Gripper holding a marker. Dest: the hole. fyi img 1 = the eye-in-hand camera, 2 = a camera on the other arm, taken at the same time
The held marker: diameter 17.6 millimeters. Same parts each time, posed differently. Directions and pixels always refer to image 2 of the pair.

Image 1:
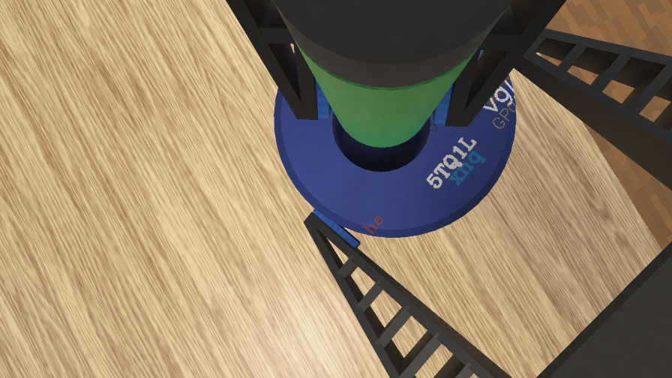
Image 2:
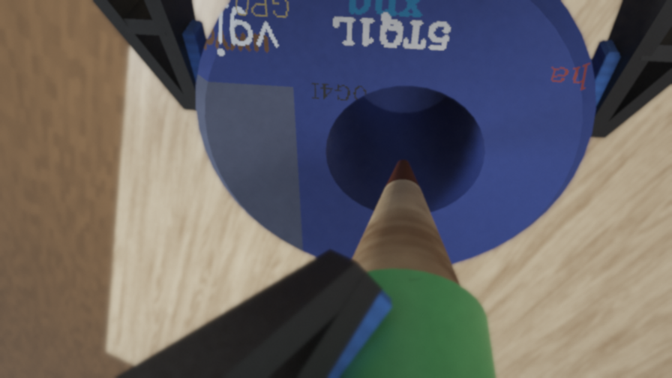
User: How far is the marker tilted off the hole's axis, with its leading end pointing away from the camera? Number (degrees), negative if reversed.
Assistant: 0

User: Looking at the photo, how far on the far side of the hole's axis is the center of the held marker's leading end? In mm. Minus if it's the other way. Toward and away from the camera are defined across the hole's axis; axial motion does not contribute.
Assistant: 0.0

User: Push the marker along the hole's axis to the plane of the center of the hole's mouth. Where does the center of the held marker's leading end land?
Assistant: [403, 157]

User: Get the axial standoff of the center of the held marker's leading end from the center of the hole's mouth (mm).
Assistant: 1.8 mm

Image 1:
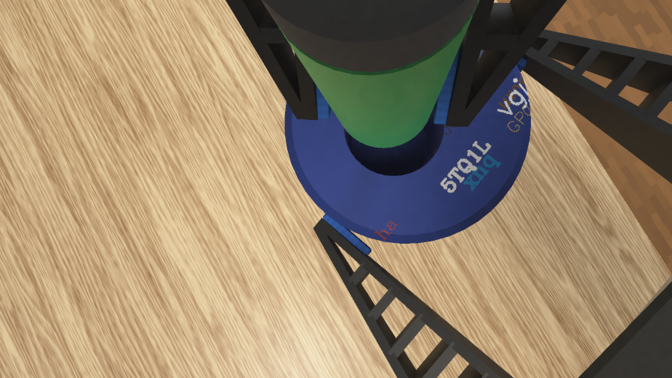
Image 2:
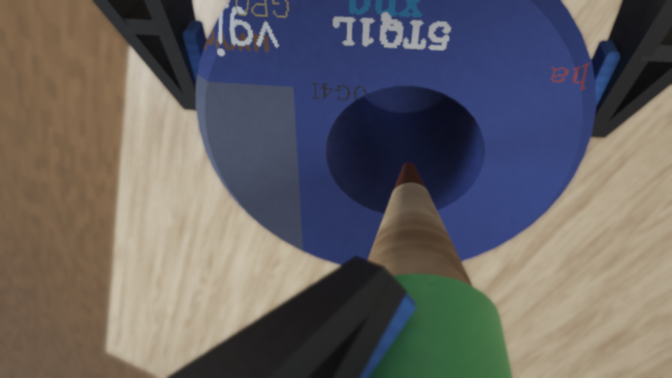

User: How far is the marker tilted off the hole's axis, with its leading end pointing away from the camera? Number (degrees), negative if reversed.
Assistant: -1

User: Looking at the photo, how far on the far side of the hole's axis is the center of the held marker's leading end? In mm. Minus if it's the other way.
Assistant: 1.6

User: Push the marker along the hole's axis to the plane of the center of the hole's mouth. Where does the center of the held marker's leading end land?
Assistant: [408, 166]

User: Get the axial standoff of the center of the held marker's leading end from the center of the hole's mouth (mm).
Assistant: 0.2 mm

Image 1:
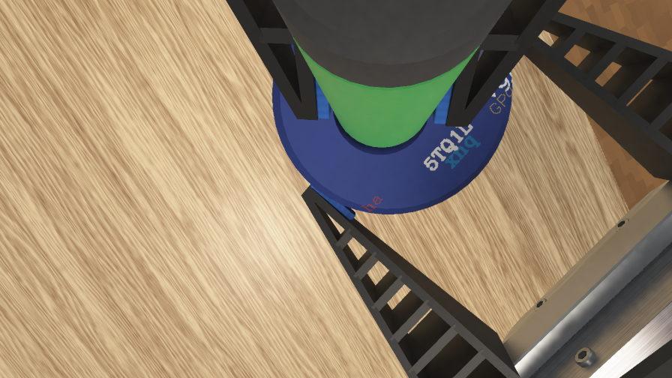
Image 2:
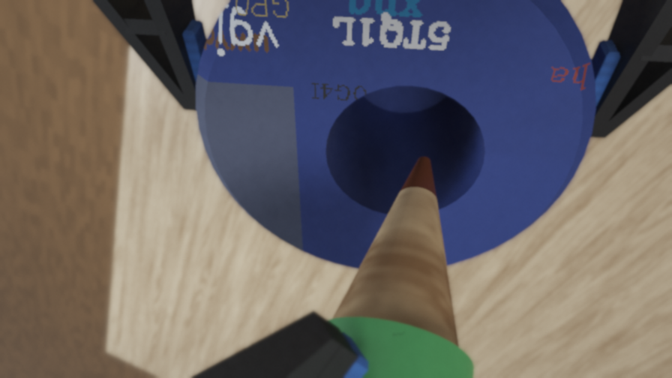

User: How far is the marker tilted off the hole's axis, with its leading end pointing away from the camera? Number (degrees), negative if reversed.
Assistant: -12

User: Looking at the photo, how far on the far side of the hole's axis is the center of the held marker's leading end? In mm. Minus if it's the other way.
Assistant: -1.6

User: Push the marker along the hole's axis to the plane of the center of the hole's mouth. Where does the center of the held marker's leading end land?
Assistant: [423, 148]

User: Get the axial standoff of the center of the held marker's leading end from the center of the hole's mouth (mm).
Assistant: 3.1 mm

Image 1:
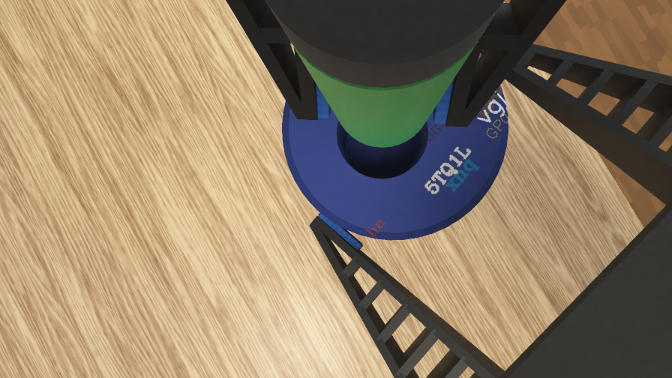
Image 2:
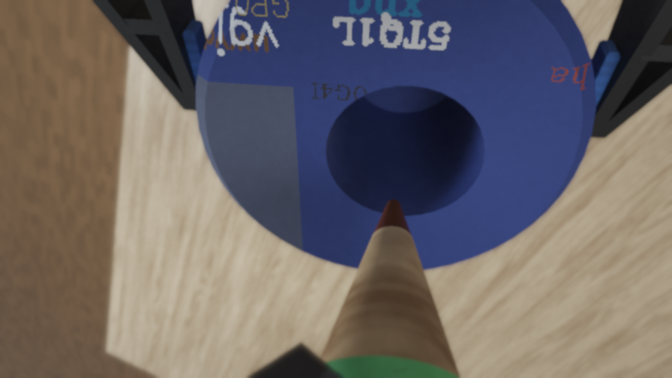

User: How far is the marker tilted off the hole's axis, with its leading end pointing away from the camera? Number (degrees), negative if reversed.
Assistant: 0

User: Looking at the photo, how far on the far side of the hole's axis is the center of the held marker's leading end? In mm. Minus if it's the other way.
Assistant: 0.9

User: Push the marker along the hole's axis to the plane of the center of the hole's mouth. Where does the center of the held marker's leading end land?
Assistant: [395, 161]

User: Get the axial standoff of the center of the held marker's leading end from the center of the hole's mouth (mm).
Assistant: 10.1 mm
